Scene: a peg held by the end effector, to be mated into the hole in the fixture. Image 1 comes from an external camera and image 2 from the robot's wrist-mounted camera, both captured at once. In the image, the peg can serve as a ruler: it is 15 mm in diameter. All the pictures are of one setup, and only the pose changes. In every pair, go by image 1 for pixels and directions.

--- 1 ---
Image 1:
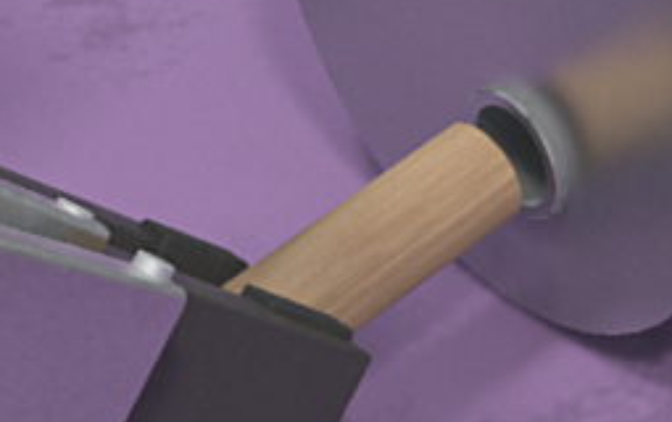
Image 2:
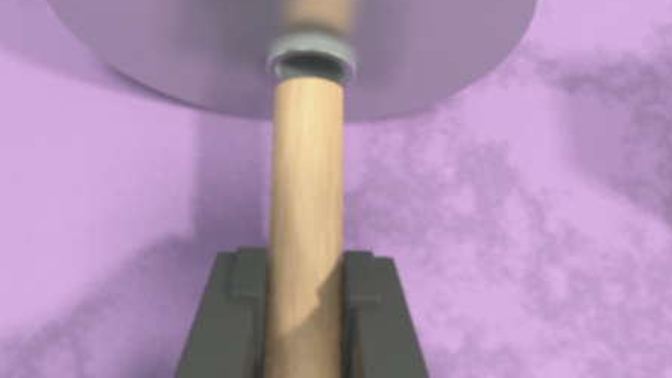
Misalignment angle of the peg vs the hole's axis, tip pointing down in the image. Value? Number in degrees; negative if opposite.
-6

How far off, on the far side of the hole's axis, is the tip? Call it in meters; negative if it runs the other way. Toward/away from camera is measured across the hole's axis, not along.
0.0000
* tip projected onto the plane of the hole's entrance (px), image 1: (510, 155)
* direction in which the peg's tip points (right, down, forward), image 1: [0.74, -0.47, 0.49]

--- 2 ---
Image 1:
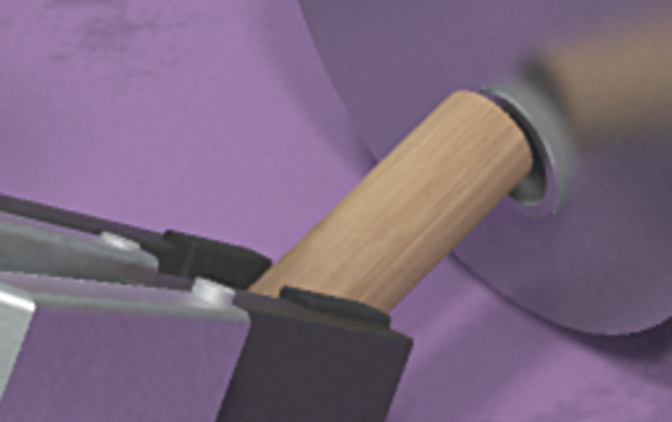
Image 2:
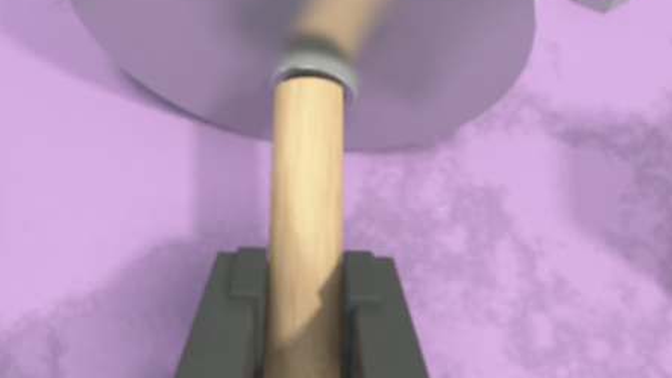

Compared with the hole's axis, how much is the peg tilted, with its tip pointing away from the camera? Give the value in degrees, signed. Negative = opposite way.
1

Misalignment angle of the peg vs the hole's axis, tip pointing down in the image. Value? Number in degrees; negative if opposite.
-14

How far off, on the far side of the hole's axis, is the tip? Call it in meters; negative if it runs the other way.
-0.0028
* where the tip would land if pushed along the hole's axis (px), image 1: (505, 125)
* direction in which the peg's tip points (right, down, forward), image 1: [0.64, -0.57, 0.52]

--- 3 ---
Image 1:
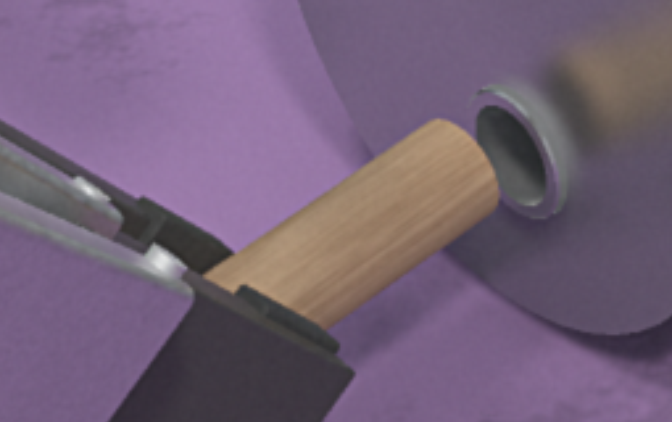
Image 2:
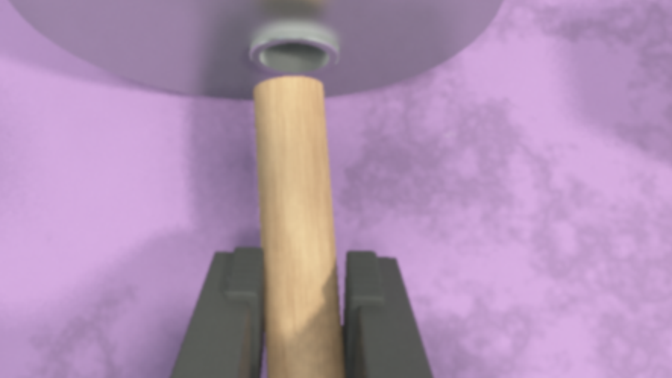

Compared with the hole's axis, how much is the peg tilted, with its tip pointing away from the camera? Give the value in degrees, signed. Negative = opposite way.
2

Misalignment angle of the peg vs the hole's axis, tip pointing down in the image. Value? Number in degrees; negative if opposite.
-5
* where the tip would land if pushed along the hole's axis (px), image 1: (505, 142)
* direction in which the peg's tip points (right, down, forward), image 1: [0.73, -0.45, 0.52]

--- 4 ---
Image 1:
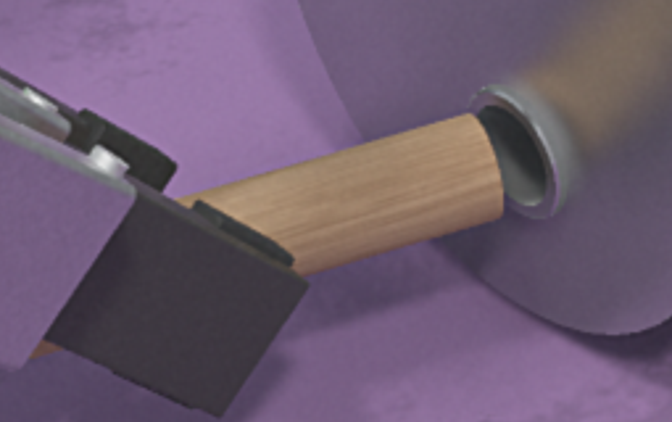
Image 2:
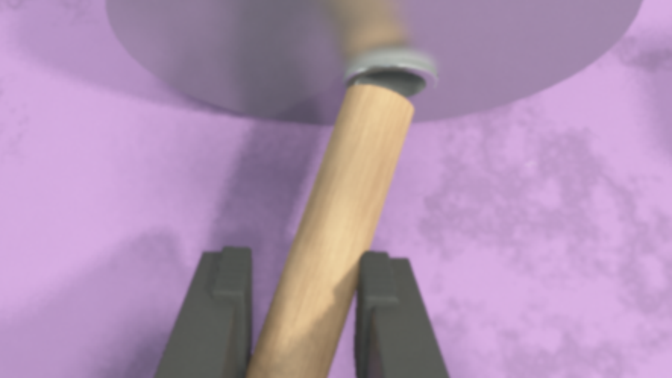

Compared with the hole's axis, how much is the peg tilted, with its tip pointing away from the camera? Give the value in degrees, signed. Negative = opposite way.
-14

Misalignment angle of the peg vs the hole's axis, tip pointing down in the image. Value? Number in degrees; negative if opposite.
12

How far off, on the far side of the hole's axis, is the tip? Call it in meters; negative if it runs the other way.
0.0024
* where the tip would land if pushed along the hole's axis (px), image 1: (501, 156)
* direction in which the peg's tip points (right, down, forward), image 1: [0.94, -0.25, 0.24]
